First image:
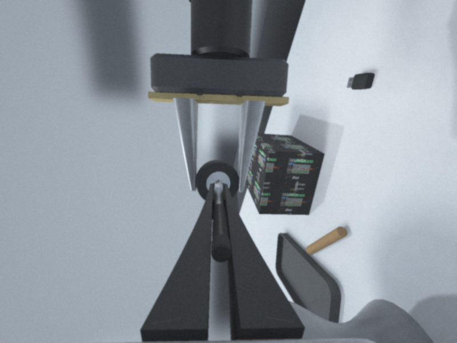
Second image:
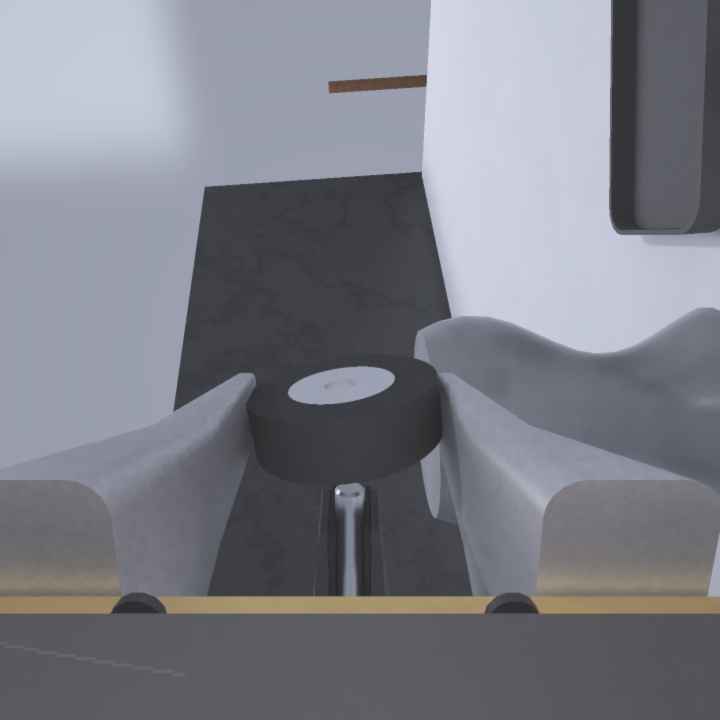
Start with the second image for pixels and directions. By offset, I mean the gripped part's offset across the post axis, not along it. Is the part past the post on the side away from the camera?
No
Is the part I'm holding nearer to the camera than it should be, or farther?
It's nearer than it should be.
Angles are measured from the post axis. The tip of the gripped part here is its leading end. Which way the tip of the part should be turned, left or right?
It should be turned to the left.
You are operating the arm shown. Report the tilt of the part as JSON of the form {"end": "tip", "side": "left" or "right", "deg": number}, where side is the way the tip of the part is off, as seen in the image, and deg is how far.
{"end": "tip", "side": "right", "deg": 8}
